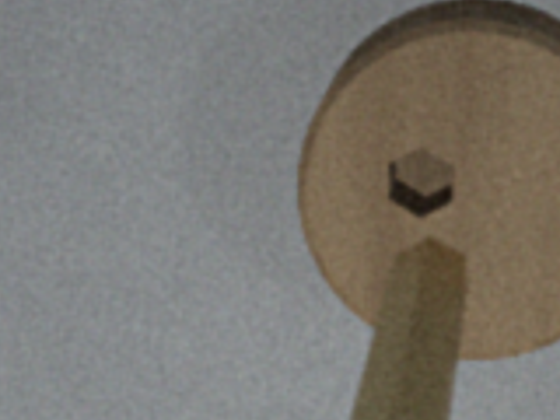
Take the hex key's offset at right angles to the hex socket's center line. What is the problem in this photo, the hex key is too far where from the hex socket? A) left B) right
B
